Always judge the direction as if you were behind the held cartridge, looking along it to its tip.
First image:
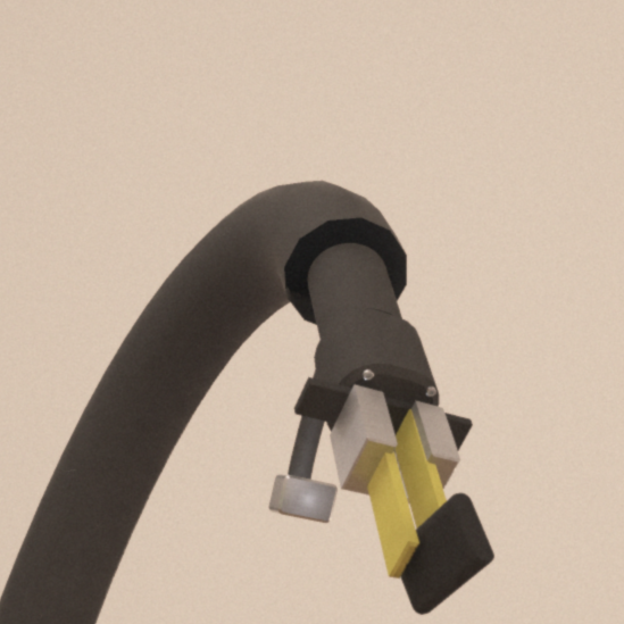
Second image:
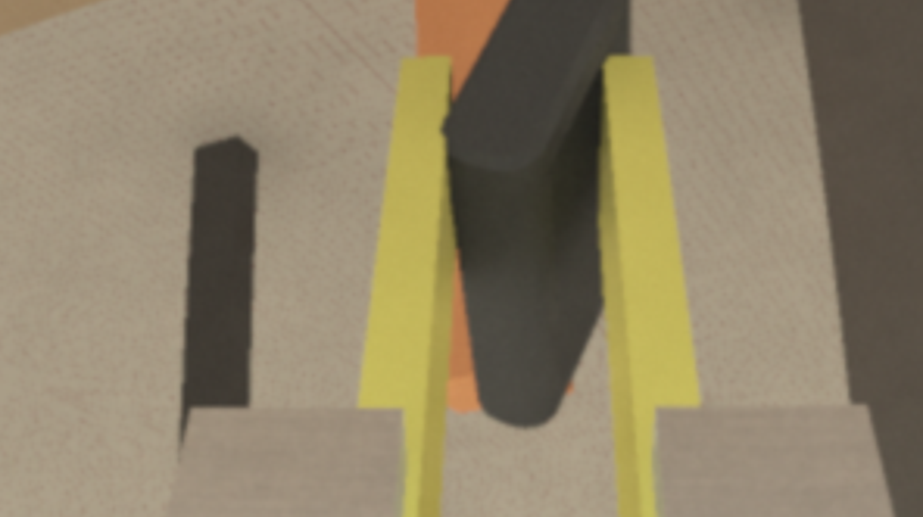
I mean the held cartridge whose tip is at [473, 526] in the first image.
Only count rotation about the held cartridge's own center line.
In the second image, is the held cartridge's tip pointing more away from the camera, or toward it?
Away

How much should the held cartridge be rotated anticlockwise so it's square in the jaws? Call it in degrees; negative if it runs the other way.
22

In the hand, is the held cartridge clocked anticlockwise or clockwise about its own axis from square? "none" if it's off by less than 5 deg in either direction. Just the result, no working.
Clockwise

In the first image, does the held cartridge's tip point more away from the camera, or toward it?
Toward
